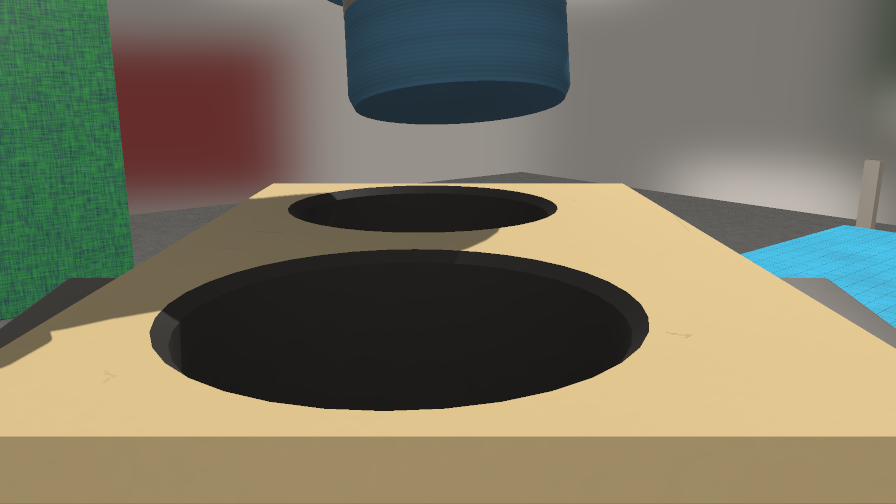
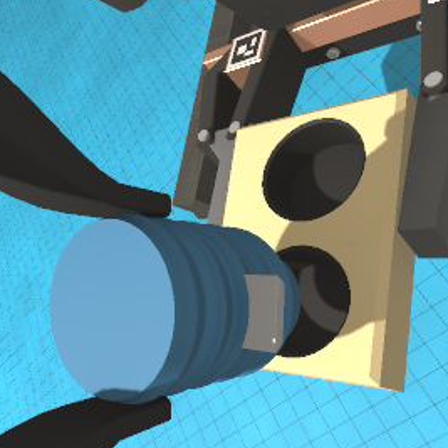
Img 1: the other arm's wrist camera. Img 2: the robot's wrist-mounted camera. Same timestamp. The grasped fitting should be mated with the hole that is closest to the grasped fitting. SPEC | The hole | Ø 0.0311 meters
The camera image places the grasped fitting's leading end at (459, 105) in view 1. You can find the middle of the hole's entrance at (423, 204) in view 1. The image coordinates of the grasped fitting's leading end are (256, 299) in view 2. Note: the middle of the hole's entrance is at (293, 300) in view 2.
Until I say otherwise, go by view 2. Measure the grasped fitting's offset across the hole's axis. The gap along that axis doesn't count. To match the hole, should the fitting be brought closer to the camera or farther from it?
Closer

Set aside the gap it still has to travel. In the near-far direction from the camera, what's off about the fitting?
It's too far from the camera.

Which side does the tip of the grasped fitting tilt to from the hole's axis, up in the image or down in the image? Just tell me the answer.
Up

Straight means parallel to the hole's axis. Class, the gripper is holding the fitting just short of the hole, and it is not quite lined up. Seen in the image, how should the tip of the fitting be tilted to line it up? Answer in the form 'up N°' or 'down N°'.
down 12°

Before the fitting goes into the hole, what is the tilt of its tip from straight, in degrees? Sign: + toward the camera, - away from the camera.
-7°

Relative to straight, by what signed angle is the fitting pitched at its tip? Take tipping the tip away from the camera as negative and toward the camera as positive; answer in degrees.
-7°
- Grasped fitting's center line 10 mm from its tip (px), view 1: (455, 25)
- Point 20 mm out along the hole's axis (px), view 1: (422, 37)
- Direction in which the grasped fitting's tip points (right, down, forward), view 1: [0.05, 1.00, 0.00]
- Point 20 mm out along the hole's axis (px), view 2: (256, 284)
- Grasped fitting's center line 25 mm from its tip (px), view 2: (204, 302)
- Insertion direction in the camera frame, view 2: [0.69, 0.25, 0.68]
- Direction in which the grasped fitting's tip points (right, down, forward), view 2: [0.68, 0.01, 0.73]
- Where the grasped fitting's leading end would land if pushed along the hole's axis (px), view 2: (278, 308)
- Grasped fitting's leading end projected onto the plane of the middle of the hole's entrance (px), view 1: (459, 201)

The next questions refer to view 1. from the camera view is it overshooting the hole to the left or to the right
to the right

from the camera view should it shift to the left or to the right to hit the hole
to the left
